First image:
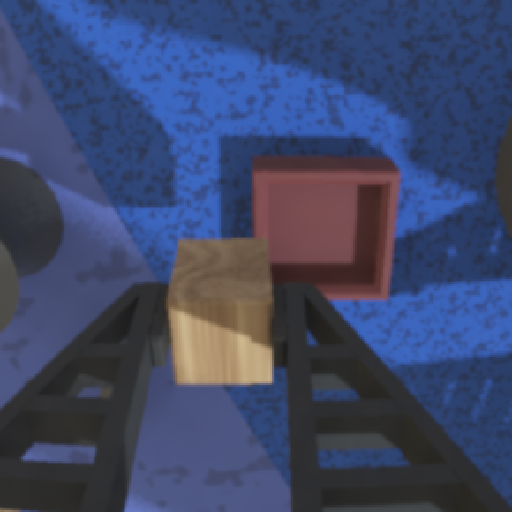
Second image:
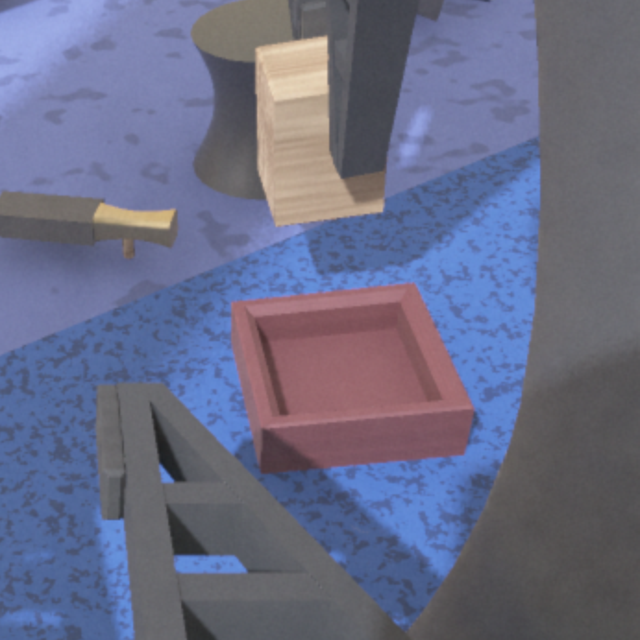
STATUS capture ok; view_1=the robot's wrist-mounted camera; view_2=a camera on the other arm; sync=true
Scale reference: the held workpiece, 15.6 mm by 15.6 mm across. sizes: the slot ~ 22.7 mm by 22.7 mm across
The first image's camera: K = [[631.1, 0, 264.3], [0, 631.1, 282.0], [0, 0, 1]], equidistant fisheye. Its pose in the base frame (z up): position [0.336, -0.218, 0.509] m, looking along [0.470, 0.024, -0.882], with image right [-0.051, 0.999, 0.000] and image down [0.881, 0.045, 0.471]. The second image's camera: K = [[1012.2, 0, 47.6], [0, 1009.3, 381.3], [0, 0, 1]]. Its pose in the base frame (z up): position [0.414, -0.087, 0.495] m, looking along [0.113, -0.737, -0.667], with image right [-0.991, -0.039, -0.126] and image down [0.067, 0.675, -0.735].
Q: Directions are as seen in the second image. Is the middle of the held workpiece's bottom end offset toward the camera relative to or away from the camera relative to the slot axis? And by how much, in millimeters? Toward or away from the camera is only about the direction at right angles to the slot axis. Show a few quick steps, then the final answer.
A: The second image: leading end at [317, 192], slot at [343, 349]
The first image: leading end at [224, 276], slot at [324, 239]
Let g be the gap along the axis, d the offset away from the second image's camera, and s the offset to the right in the second image
s ≈ -5.4 mm
In the second image it looks 23.7 mm out along the axis: 0.76 g + 0.65 d + 0.01 s = 23.7
In the first image it looks -19.0 mm across the axis (right is positive): -0.89 d + 0.47 s = -19.0
Solving: g = 15.4 mm, d = 18.5 mm
Final answer: Away, 18.5 mm
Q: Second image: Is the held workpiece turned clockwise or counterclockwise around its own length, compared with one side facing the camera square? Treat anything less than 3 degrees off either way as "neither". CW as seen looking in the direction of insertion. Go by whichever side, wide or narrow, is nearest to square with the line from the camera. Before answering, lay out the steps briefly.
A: Across its leading end, its midline runs from [269, 199] to [366, 185]
Square to the camera, that would run from [269, 193] to [368, 191]
So it's rolled about 12° counterclockwise
Final answer: Counterclockwise
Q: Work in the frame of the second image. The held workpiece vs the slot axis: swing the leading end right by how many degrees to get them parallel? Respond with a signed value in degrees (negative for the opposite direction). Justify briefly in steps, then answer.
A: Leading end at [317, 192]
20 mm back along its center line: [321, 72]
If it were straight, that would be at [325, 69]
The difference has a component of 3.9 px left
At about 7.39 px/mm, that's 3.9 / 7.39 = 0.5 mm
Its rear end leans asin(0.5 / 20) = 1° that way, so its leading end points right
Final answer: -1
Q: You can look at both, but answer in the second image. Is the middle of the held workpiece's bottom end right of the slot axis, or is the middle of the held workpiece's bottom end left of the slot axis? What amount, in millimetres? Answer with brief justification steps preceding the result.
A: Leading end at [317, 192], slot at [343, 349]
Gap along the axis ≈ 15.3 mm
Pushed straight in, it lands at [313, 272]
Its miss has a component of 36.1 px left
Scale that way ≈ 6.64 px/mm
Offset = 36.1 / 6.64 = 5.4 mm
Final answer: Left, 5.4 mm
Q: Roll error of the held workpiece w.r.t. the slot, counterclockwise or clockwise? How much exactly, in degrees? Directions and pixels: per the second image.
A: 0 degrees
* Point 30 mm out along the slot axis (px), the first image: [340, 315]
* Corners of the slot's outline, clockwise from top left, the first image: [268, 185], [383, 187], [375, 288], [268, 288]
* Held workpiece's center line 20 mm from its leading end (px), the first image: [221, 340]
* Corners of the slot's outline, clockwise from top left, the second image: [254, 310], [400, 294], [444, 393], [280, 409]
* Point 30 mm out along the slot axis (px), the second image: [359, 174]
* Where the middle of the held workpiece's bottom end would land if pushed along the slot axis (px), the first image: [229, 241]
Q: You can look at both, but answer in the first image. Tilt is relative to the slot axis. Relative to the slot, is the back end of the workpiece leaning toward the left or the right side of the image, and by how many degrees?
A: Toward the right side, 2 degrees
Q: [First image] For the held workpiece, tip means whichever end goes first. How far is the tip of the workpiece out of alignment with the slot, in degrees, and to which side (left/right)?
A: 2 degrees, left
